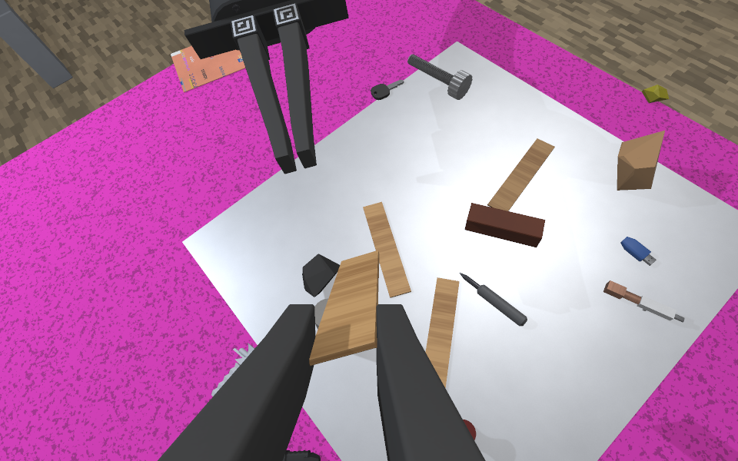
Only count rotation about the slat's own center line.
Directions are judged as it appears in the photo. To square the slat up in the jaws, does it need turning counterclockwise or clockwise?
clockwise
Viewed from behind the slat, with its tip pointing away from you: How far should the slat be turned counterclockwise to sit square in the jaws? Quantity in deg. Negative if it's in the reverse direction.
-18
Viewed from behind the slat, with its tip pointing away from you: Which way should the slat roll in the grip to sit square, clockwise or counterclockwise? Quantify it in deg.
18° clockwise
